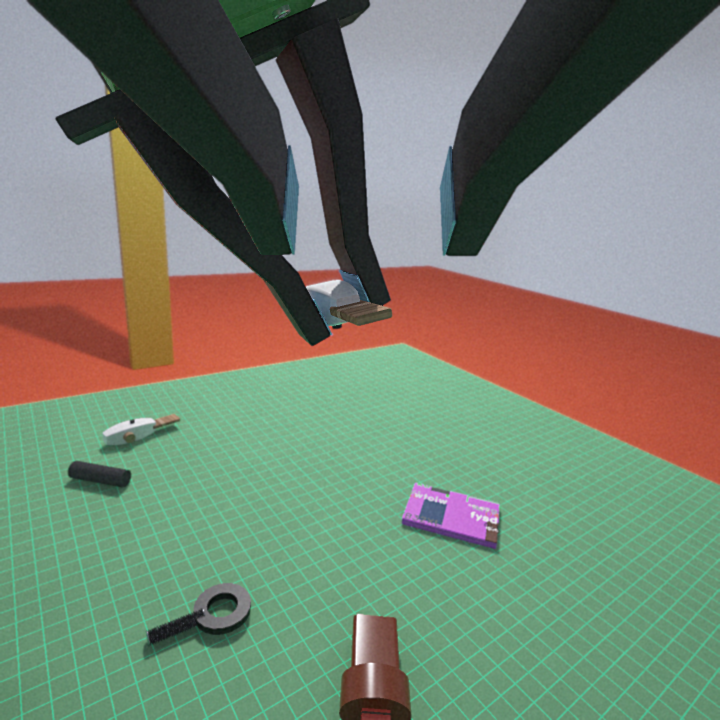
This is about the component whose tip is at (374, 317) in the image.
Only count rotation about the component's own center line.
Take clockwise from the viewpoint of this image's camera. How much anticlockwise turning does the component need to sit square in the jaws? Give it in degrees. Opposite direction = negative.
17

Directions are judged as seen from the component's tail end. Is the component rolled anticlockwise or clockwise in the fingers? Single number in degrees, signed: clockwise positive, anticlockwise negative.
-17

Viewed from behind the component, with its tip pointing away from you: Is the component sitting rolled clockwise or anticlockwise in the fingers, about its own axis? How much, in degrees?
Anticlockwise, 17°

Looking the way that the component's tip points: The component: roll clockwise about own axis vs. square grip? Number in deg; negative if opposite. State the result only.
-17
